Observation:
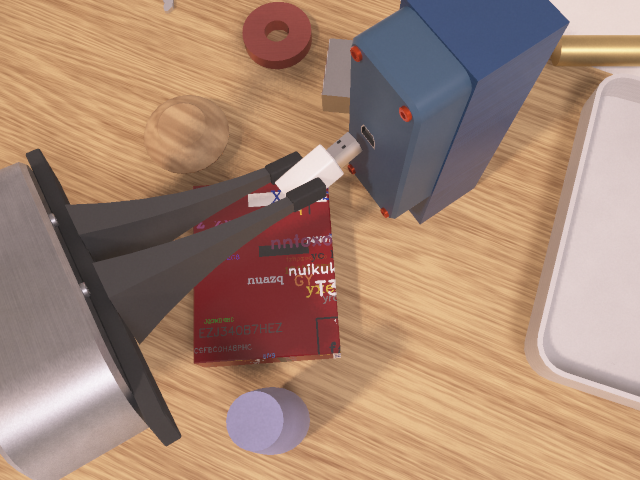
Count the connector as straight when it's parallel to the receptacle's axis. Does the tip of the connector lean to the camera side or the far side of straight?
It leans to the camera side, by 9.1°.
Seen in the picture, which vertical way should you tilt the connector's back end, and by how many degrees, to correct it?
Up, 7.3°
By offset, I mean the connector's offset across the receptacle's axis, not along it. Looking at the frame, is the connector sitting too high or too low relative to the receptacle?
Too high
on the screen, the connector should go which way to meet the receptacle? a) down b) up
a
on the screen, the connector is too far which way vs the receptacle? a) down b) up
b
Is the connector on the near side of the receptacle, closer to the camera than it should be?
No
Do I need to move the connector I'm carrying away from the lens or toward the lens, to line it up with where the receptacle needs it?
I need to move it toward the lens.
